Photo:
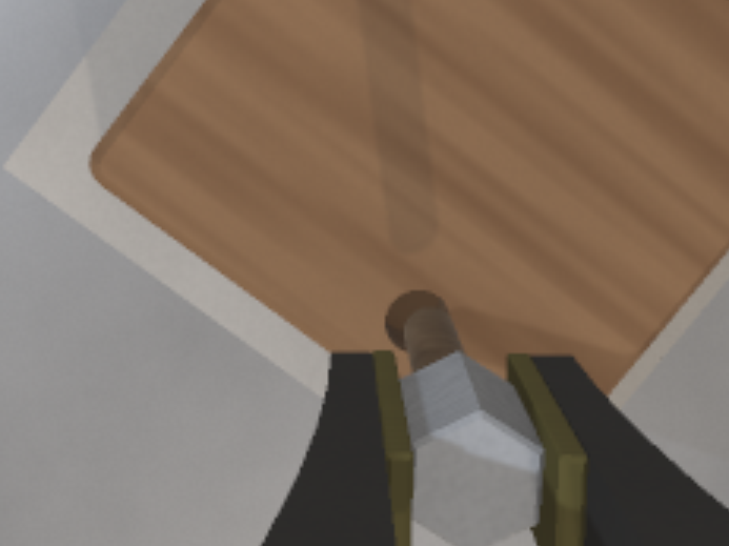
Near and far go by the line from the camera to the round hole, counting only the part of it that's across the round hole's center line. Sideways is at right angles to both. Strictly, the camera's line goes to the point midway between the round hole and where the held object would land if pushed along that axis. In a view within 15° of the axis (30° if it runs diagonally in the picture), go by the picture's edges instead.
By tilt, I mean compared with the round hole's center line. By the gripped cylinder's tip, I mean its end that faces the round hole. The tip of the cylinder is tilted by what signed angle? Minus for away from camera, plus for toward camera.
-2°
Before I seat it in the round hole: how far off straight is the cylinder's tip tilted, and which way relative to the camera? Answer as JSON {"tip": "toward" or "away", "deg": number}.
{"tip": "away", "deg": 2}
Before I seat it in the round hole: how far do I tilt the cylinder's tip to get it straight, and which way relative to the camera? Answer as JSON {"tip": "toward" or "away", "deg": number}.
{"tip": "toward", "deg": 2}
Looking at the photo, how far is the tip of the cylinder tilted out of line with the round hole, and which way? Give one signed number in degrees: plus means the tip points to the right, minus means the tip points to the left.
3°
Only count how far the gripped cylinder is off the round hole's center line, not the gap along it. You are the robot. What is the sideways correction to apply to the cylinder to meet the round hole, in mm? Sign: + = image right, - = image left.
-0.7 mm
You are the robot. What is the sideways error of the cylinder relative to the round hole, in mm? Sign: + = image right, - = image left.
+0.7 mm
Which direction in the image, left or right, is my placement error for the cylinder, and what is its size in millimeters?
Right, 0.7 mm
